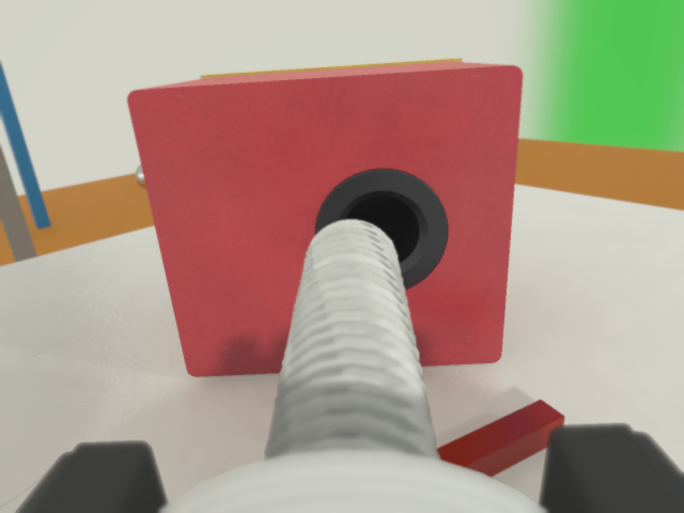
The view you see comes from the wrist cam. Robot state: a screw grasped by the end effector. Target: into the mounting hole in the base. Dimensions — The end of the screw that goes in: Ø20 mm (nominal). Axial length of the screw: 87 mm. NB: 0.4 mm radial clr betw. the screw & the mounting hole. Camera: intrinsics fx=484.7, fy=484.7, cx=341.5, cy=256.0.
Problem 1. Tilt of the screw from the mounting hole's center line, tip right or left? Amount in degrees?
1° right
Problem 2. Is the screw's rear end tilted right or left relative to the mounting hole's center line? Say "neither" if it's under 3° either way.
neither
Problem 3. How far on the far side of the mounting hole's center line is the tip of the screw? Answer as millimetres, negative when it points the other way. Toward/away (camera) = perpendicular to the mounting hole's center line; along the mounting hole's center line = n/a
-5
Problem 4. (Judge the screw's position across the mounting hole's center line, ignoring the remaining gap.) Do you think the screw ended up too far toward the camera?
Yes
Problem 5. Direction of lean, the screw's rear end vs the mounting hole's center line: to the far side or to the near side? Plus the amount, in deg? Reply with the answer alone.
2° to the far side
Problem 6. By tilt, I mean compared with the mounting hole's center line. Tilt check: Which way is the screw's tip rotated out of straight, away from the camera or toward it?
The tip is rotated 2° toward the camera.
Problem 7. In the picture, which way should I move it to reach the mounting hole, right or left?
right
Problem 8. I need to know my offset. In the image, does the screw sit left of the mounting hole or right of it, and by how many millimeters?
Left of it, 8 mm
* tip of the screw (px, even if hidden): (351, 260)
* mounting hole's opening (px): (381, 235)
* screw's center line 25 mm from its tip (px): (351, 322)
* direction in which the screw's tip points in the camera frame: [0.01, -0.41, 0.91]
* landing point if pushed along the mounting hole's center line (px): (350, 223)
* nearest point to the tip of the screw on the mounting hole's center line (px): (389, 275)
